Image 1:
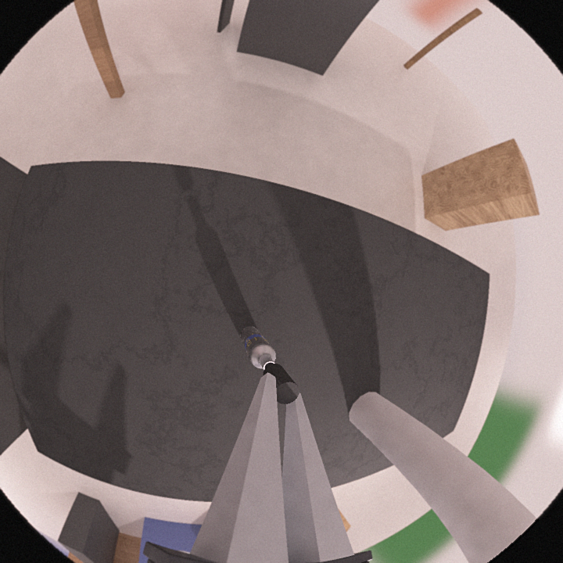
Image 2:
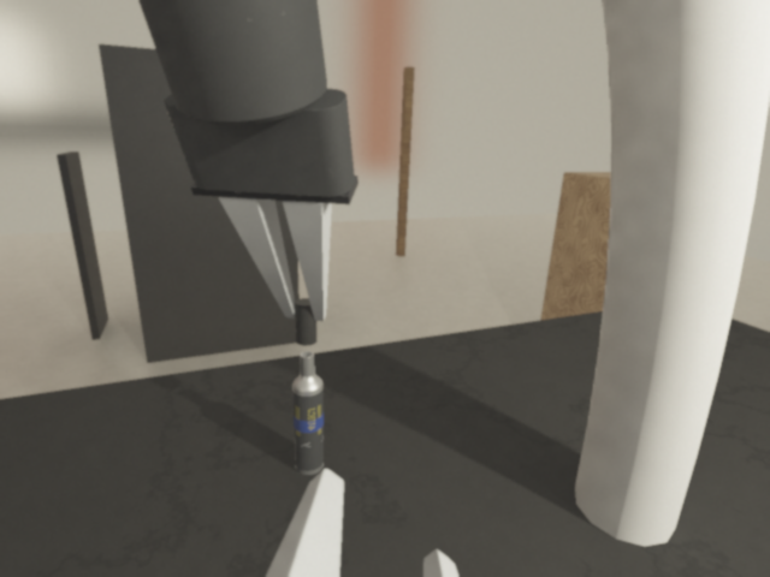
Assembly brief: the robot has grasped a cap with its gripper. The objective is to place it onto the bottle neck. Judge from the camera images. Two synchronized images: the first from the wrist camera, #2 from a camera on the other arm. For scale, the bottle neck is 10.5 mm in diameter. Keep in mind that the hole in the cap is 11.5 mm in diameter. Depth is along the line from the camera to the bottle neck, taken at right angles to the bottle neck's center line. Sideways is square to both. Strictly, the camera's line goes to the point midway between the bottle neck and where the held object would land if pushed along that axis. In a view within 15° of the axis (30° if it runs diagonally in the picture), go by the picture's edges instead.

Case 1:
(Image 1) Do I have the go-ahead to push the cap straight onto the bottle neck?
Yes. It's lined up and straight, so guide it straight on.
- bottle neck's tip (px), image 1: (270, 367)
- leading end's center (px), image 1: (273, 373)
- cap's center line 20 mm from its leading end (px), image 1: (281, 385)
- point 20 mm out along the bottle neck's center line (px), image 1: (277, 378)
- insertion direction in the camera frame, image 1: [-0.29, -0.01, 0.96]
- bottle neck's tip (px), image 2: (307, 354)
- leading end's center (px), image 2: (306, 341)
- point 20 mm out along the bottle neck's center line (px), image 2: (306, 329)
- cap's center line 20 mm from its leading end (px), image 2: (306, 316)
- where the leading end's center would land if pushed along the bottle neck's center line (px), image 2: (307, 354)
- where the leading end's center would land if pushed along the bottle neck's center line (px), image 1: (270, 367)
